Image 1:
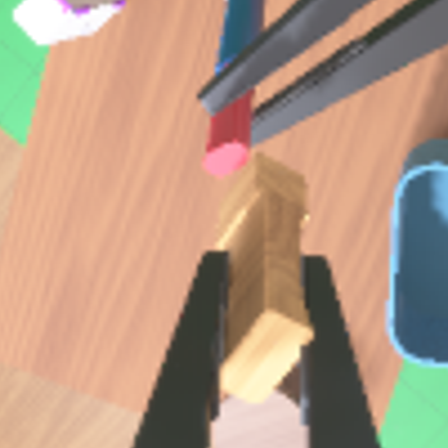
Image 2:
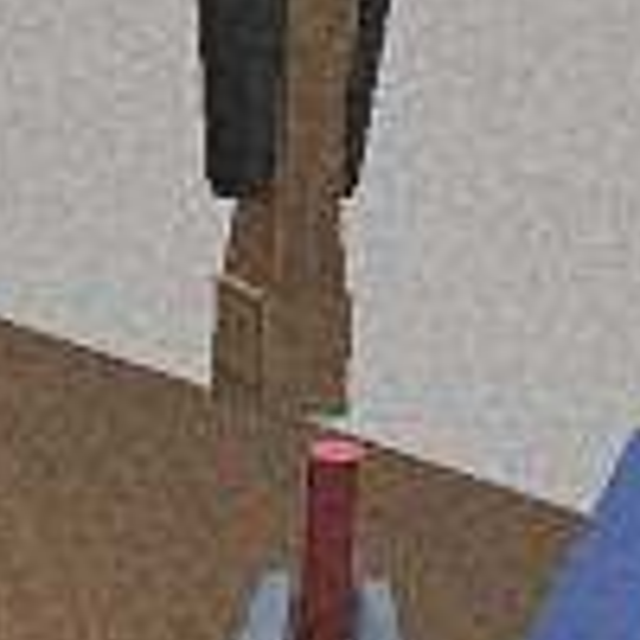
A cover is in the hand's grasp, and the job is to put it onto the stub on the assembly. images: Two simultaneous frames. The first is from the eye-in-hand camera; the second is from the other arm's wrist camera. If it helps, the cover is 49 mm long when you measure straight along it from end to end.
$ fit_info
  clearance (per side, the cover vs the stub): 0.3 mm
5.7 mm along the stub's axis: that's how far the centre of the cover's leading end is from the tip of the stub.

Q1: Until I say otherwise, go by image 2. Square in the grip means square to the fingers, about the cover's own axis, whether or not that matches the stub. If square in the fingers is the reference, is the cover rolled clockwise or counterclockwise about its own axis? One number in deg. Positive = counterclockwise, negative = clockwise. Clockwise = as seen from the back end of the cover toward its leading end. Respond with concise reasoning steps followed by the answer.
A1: Across its leading end, its midline runs from (231, 408) to (322, 403)
Square in the fingers, that would run from (246, 413) to (306, 398)
So it's rolled about 30° clockwise
So: -30
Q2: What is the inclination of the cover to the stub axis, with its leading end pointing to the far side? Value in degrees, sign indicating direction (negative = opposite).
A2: 2
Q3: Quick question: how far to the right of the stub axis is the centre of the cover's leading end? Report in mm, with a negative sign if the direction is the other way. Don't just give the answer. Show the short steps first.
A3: Leading end at (277, 405), stub at (335, 450)
Gap along the axis ≈ 5.7 mm
Pushed straight on, it lands at (274, 454)
Its miss has a component of 61.0 px left
Scale that way ≈ 8.52 px/mm
Offset = 61.0 / 8.52 = 7.2 mm
So: -7.2
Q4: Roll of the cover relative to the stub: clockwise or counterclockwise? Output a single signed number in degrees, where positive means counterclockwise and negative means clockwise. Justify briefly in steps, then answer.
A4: Across its leading end, its midline runs from (231, 408) to (322, 403)
Matched to the stub, that would run from (228, 402) to (326, 408)
So it's rolled about 27° counterclockwise
So: 27
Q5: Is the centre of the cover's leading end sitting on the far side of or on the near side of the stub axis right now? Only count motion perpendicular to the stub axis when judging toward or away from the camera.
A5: near side
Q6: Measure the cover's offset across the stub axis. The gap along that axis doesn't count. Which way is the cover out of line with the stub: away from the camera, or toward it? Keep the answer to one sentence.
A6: It is out of line toward the camera.
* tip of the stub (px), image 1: (226, 159)
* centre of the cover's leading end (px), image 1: (262, 191)
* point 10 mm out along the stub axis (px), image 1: (223, 185)
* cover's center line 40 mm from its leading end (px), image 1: (262, 321)
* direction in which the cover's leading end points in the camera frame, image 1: [-0.01, -0.44, 0.90]
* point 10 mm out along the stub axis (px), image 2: (341, 367)
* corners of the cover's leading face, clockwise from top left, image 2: (208, 393), (296, 389), (349, 418), (256, 423)
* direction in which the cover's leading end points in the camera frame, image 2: [-0.05, 0.98, 0.21]
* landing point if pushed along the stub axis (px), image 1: (263, 176)
